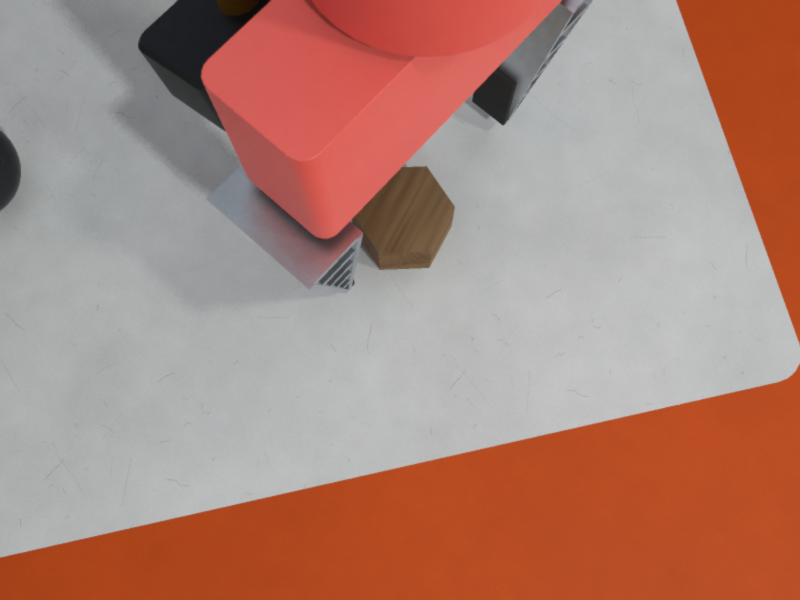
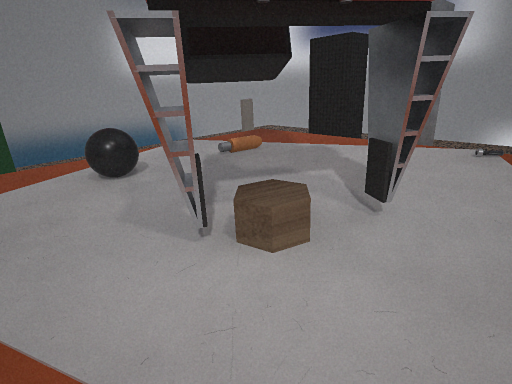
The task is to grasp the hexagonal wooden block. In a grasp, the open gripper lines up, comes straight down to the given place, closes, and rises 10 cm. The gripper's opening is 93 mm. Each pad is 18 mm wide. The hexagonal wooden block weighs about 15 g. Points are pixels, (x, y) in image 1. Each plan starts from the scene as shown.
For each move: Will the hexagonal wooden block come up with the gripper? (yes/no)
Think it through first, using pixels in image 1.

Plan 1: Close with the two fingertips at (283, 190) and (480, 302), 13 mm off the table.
Way in: clear.
The fingers overlap it by 9 mm from their tips.
Width at the pads: 35 mm
Once gripped, the pads press on it head-on.
Weight: about 15 g
Center of mass: (402, 219), 13 mm horizontally from the middle of where it's gripped
The pads can hold that.
Answer: yes

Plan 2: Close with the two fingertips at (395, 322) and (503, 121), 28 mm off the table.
Way in: clear.
Between the pads: nothing. They close 6 mm short of it.
Answer: no

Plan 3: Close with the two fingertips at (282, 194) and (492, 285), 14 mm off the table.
Way in: clear.
The fingers overlap it by 8 mm from their tips.
Width at the pads: 35 mm
Once gripped, the pads press on it head-on.
Weight: about 15 g
Center of mass: (402, 219), 12 mm horizontally from the middle of where it's gripped
The pads can hold that.
Answer: yes

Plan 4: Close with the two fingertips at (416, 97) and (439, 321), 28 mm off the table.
Way in: clear.
Between the pads: nothing. They close 6 mm short of it.
Answer: no

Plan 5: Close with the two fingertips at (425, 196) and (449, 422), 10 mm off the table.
Way in: a finger hits the hexagonal wooden block at (438, 183).
Answer: no
